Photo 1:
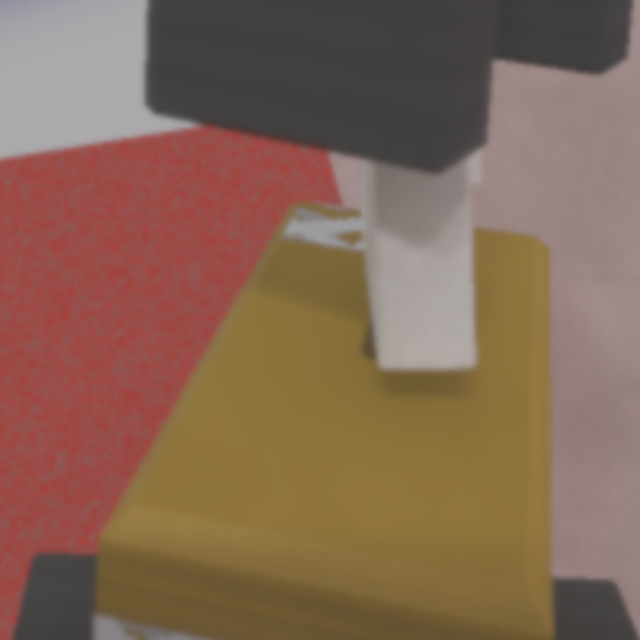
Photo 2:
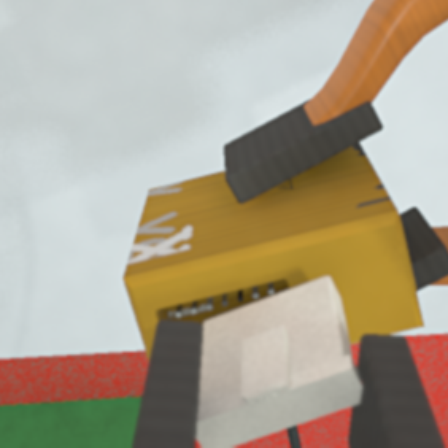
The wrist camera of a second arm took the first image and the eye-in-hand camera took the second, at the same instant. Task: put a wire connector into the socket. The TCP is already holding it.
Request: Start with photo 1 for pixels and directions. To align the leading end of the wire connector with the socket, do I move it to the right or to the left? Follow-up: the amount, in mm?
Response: 0.6 mm right
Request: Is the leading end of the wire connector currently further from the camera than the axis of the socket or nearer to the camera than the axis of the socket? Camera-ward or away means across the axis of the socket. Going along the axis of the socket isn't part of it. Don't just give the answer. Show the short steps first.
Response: Photo 1: leading end at (411, 300), socket at (422, 290)
Photo 2: leading end at (271, 310), socket at (224, 309)
Let g be the gap along the axis, d the offset away from photo 1's camera, and s the offset to the right in photo 1
s ≈ -0.6 mm
In photo 1 it looks -0.6 mm out along the axis: 0.91 g + 0.41 d = -0.6
In photo 2 it looks 7.0 mm across the axis (right is positive): -0.95 d - 0.32 s = 7.0
Solving: g = 2.6 mm, d = -7.2 mm
=> Nearer
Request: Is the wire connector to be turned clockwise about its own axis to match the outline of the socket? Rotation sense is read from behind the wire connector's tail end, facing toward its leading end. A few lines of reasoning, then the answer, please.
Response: Across its leading end, its midline runs from (370, 301) to (453, 299)
Matched to the socket, that would run from (370, 298) to (453, 302)
So it's rolled about 10° anticlockwise
=> Yes
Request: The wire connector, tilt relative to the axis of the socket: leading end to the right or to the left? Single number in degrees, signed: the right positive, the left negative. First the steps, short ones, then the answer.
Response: Leading end at (411, 300)
10 mm back along its center line: (406, 138)
If it were straight, that would be at (426, 142)
The difference has a component of 20.7 px to the left
At about 17.13 px/mm, that's 20.7 / 17.13 = 1.2 mm
Its tail end leans asin(1.2 / 10) = 7° that way, so its leading end points to the right
=> +7
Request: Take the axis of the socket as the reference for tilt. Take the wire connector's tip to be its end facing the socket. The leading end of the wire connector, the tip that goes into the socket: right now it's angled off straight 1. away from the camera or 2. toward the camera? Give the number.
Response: 2
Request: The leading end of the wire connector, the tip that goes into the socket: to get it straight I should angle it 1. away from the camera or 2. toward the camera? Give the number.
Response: 1
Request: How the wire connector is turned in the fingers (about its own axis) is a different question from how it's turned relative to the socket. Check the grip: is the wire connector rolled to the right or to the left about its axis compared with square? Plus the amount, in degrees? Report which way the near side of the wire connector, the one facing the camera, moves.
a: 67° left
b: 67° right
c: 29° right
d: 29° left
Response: c
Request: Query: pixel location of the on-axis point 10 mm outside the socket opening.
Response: (436, 146)
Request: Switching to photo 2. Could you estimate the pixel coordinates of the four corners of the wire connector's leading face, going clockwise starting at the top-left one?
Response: (202, 320), (328, 273), (341, 299), (217, 344)
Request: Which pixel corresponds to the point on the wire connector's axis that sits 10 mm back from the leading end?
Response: (274, 365)
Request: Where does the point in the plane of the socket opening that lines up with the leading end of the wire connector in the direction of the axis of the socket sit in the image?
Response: (270, 299)
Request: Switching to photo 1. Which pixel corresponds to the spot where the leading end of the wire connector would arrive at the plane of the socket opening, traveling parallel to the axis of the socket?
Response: (408, 339)
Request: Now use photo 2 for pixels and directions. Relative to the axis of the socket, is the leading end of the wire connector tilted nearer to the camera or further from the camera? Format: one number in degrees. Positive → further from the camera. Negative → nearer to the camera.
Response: -8
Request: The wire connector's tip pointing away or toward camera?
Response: toward
